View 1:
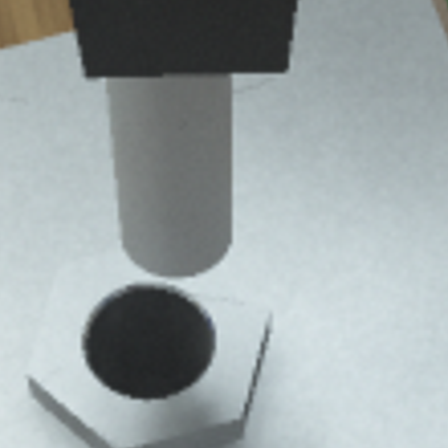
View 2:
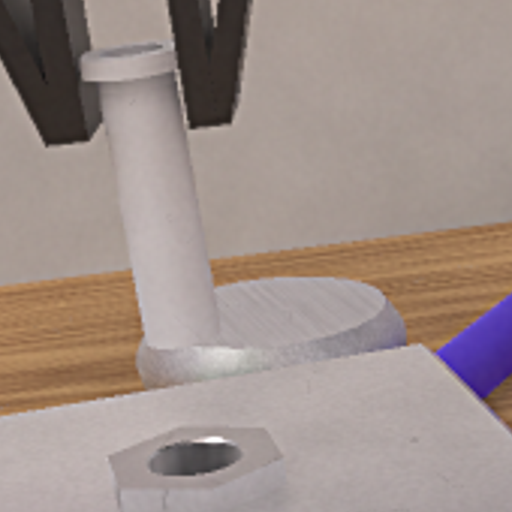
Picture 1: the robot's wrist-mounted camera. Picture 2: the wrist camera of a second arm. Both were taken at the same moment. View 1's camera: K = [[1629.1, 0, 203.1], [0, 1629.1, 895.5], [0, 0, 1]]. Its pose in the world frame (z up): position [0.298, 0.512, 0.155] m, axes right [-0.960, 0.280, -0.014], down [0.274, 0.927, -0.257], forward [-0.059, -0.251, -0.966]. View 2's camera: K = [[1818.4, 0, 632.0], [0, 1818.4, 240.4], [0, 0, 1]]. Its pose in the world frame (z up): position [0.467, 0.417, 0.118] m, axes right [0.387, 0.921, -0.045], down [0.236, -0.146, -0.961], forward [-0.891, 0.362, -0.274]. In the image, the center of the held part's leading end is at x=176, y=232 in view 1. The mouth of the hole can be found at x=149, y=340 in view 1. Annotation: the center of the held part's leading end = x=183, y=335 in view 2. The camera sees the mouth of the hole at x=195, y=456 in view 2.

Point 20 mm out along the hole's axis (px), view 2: x=173, y=275
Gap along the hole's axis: 13 mm
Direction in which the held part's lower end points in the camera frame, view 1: [0.02, 0.32, 0.95]
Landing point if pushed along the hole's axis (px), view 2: x=197, y=447
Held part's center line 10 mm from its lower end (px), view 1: x=171, y=121
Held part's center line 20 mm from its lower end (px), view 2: x=149, y=151
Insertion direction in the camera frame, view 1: [0.01, 0.26, 0.97]
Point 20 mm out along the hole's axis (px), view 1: x=134, y=159

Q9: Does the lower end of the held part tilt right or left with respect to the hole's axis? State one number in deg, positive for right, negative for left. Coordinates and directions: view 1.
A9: 0
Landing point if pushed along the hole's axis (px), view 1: x=181, y=339

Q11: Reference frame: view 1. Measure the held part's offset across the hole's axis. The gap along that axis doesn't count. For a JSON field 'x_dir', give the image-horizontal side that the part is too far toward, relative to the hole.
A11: right

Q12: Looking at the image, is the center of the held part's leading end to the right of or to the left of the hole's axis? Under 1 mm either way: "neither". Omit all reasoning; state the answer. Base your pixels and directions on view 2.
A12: neither
